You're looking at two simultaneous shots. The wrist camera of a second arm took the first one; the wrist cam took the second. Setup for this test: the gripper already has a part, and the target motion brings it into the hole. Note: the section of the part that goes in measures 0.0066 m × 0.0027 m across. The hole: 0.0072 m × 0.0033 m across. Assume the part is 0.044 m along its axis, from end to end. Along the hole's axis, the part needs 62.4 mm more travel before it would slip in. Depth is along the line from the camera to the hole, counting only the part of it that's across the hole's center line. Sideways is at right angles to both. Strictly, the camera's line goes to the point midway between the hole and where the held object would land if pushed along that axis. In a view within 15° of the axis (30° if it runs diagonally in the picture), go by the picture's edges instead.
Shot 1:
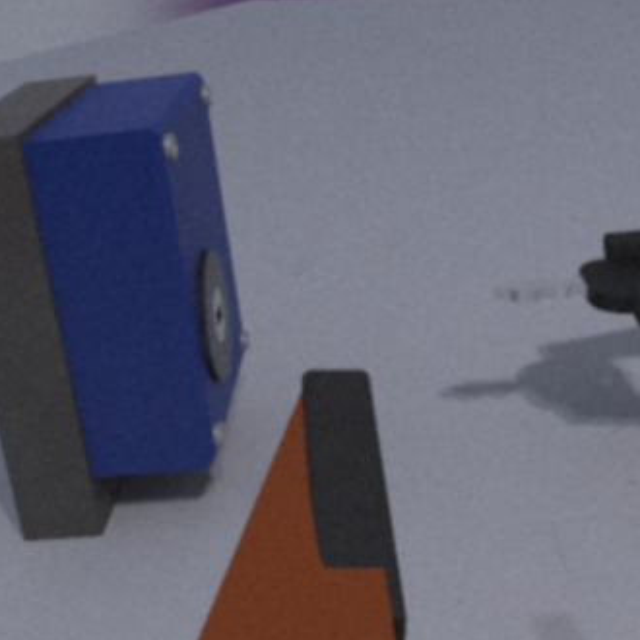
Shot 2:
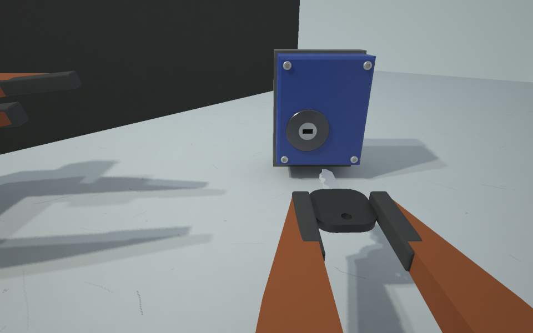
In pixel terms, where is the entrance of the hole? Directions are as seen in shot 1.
(218, 315)
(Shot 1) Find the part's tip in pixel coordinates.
(495, 293)
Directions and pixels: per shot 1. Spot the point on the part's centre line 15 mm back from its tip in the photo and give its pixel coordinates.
(564, 288)
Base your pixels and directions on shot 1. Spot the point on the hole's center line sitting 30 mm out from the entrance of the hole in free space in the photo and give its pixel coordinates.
(349, 302)
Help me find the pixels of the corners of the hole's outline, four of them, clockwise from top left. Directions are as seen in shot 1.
(219, 302), (222, 315), (217, 327), (215, 314)
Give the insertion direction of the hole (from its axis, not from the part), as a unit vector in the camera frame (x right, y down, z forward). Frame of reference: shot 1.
[-0.99, 0.10, 0.13]
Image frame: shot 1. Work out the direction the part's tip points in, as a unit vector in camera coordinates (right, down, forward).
[-0.99, 0.07, 0.08]
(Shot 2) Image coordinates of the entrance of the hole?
(307, 131)
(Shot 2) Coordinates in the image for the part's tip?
(323, 171)
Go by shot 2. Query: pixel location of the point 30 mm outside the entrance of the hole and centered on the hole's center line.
(314, 146)
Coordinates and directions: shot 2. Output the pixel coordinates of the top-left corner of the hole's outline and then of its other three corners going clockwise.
(302, 129), (313, 129), (312, 133), (302, 133)
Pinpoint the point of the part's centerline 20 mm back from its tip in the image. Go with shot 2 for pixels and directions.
(333, 193)
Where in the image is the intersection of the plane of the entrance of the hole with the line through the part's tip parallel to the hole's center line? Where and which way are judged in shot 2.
(307, 132)
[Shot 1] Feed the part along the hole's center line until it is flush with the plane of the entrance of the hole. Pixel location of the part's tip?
(219, 318)
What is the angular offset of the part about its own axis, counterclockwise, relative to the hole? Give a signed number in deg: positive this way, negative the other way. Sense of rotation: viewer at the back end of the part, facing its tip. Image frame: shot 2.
0
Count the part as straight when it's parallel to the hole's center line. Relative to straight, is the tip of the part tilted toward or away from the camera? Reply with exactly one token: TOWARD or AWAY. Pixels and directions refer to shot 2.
TOWARD
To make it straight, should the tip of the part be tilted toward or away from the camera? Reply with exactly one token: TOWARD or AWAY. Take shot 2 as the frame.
AWAY
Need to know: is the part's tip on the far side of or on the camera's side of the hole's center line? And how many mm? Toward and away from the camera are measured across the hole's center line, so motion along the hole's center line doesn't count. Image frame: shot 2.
1 mm to the far side
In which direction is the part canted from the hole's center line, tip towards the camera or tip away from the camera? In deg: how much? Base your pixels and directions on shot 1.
3° towards
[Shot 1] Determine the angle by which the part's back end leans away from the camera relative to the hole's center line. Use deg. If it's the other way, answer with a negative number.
3
